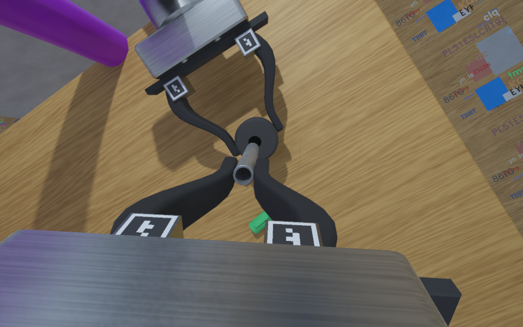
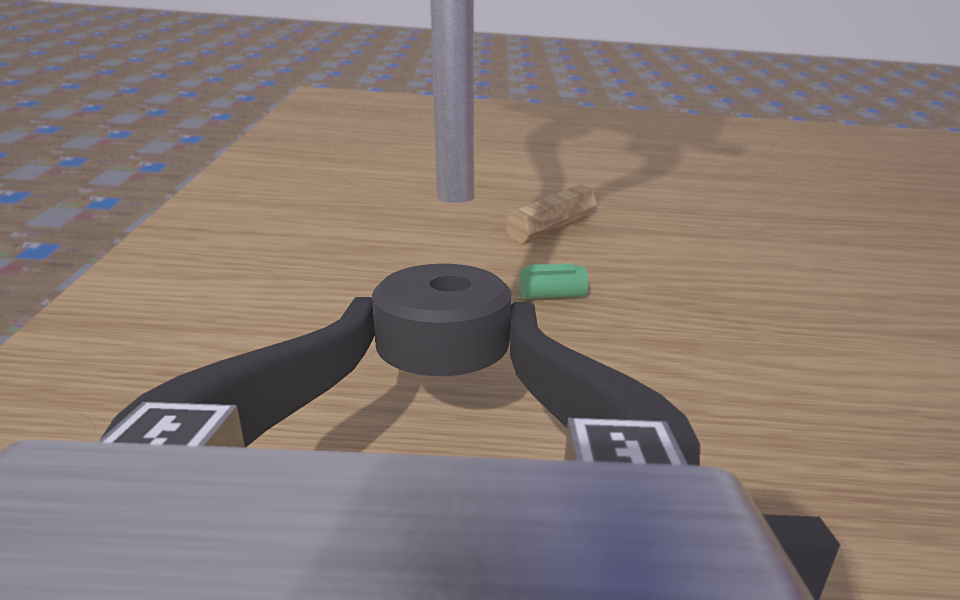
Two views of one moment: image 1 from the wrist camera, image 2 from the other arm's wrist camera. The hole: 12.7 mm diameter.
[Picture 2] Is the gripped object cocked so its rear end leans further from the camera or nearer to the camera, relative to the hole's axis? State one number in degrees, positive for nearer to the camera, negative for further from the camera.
2
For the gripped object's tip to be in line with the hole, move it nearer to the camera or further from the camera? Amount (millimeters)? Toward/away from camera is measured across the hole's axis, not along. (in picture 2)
Nearer, 0.9 mm
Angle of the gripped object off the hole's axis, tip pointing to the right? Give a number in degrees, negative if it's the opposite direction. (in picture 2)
1
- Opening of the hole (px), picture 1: (254, 142)
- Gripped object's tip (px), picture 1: (252, 148)
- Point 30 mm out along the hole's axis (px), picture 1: (253, 147)
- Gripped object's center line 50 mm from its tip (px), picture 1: (249, 158)
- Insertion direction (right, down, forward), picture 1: [0.02, -0.22, 0.98]
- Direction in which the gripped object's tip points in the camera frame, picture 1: [0.02, -0.19, 0.98]
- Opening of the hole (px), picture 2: (450, 283)
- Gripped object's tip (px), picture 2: (455, 197)
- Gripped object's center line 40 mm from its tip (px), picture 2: (452, 41)
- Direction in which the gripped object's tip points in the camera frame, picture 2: [0.00, 0.90, 0.43]
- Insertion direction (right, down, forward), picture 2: [-0.02, 0.91, 0.40]
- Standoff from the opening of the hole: 26.0 mm
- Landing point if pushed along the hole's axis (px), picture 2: (455, 282)
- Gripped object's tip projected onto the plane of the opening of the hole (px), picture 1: (253, 144)
